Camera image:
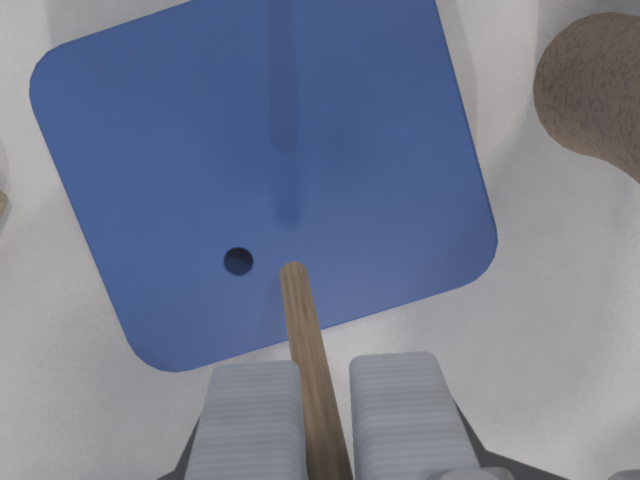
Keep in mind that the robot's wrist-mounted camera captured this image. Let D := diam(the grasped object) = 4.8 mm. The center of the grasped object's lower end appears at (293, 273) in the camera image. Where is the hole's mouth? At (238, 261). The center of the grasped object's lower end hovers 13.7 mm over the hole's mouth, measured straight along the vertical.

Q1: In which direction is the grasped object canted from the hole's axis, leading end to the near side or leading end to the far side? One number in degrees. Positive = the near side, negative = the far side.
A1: 6
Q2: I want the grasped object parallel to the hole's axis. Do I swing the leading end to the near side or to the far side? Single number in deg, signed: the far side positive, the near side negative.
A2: 6
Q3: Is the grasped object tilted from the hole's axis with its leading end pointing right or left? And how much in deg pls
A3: Left, 6°
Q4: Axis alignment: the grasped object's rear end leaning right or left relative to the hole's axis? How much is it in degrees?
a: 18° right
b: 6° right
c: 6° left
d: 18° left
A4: b
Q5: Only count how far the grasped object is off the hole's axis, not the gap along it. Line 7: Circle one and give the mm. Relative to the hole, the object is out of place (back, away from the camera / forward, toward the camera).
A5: Forward, toward the camera, 3.6 mm
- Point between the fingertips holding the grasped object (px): (329, 454)
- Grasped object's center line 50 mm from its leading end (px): (325, 450)
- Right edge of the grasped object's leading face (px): (304, 274)
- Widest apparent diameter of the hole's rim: 29 px
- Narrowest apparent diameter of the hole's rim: 28 px
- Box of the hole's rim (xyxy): [223, 247, 252, 275]
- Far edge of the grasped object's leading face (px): (291, 283)
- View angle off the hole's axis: 17°
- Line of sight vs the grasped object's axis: 24°
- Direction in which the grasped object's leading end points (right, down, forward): [-0.10, -0.37, 0.92]
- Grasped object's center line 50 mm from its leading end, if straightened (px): (288, 407)
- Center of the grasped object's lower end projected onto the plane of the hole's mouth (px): (294, 251)
